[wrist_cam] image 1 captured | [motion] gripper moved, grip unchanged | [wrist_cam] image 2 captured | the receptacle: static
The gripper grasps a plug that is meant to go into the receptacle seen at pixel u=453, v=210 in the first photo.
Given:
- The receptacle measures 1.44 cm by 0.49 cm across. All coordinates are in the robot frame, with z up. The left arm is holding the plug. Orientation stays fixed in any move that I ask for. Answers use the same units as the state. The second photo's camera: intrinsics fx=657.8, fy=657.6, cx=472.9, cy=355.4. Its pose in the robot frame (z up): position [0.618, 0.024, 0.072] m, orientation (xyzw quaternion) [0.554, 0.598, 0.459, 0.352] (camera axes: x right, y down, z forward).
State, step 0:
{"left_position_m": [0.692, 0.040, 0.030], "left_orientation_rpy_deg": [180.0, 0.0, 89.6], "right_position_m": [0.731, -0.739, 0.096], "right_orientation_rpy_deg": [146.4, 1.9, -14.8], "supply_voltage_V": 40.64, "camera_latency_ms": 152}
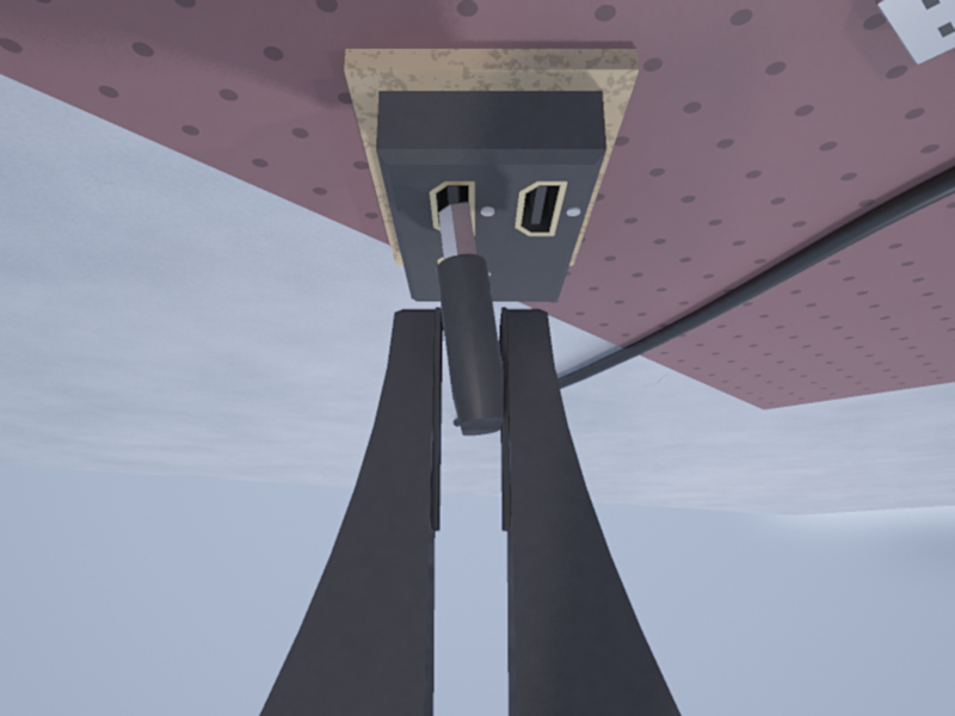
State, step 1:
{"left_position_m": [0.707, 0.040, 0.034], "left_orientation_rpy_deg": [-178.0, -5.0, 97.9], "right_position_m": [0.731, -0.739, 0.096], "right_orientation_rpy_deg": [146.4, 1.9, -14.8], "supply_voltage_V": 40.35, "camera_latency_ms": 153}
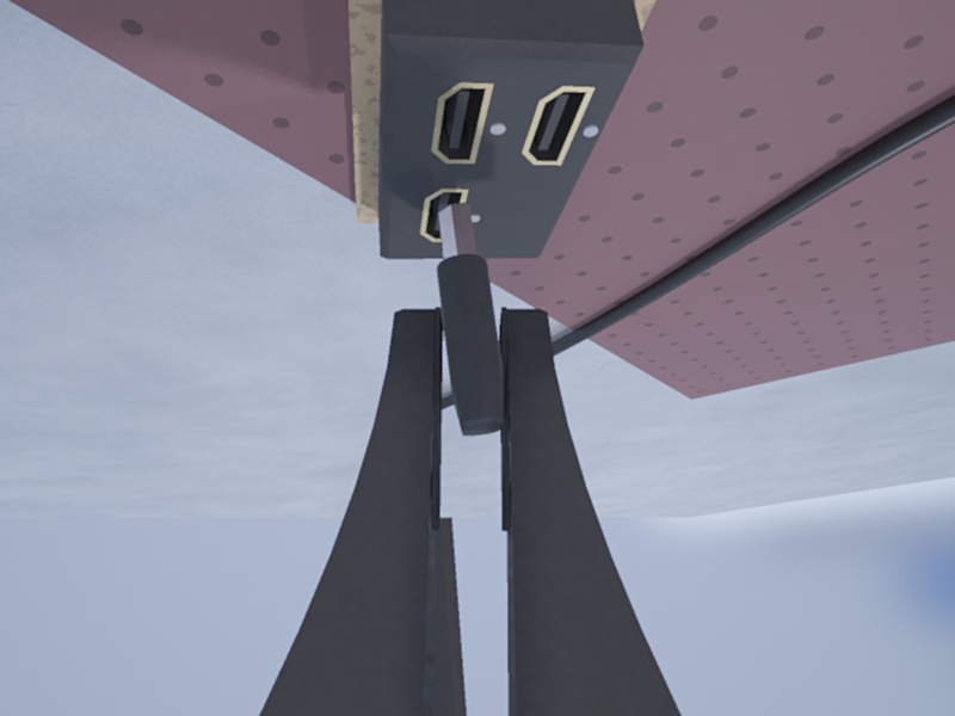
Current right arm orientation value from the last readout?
[146.4, 1.9, -14.8]
